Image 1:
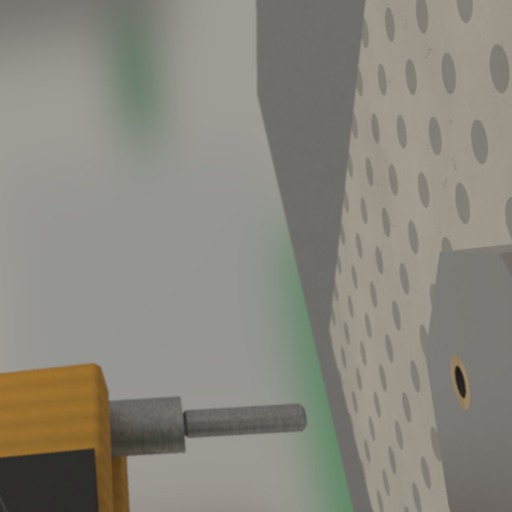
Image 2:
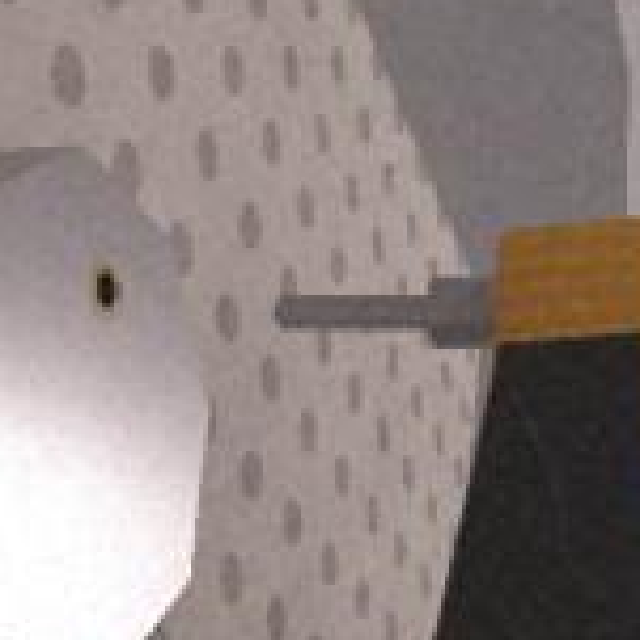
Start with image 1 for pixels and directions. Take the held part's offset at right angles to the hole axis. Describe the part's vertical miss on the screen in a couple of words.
Too far down
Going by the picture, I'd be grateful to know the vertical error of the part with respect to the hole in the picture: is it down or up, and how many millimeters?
Down, 3.0 mm
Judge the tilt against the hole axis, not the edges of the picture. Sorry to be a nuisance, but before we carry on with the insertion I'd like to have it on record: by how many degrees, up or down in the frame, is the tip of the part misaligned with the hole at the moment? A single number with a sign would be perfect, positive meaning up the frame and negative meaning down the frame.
-2°
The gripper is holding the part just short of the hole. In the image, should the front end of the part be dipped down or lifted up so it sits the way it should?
up
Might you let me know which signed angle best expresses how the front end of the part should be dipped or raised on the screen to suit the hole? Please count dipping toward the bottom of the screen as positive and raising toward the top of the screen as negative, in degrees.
-2°
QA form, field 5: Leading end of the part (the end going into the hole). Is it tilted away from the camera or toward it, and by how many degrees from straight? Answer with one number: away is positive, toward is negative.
4°
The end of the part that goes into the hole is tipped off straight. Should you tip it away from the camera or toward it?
toward
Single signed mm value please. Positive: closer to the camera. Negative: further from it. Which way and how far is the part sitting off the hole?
1.7
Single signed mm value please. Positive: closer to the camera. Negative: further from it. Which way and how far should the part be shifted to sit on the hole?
-1.7
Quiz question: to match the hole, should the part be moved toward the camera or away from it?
Away from it
